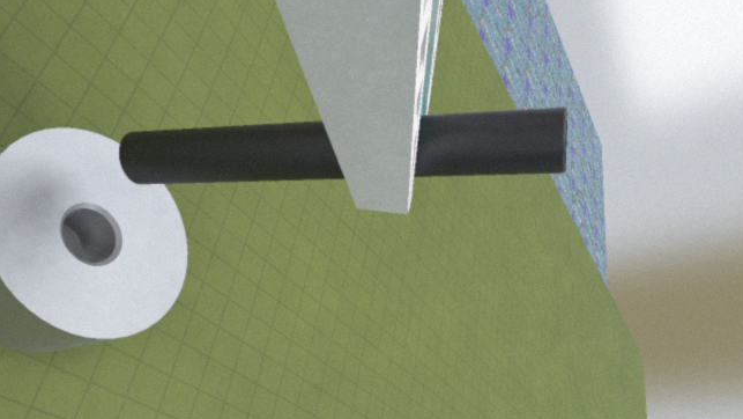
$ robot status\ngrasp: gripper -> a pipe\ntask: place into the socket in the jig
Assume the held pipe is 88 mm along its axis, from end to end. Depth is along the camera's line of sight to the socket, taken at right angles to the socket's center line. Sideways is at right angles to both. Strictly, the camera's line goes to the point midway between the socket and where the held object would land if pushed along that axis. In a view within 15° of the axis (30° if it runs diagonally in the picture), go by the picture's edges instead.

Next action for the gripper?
Swing the pipe's back end 15.8° toward the top of the picture and 7.9° nearer to the camera, pivoting on its tip. Move the pipe 11.1 mm toward the bottom of the picture and 6.8 mm nearer to the camera. Then guide it straight in.

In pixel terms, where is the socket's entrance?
[92, 234]

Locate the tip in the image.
[137, 158]

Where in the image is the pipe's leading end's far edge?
[153, 152]

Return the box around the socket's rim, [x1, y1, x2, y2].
[64, 207, 118, 261]

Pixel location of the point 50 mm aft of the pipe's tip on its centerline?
[356, 149]

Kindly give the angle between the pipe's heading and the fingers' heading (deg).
78.2°

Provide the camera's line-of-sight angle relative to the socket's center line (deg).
34.9°

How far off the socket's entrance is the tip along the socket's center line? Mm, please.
17.1 mm

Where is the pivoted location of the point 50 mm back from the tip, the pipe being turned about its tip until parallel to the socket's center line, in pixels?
[320, 77]

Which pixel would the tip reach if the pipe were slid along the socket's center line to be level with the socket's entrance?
[90, 179]
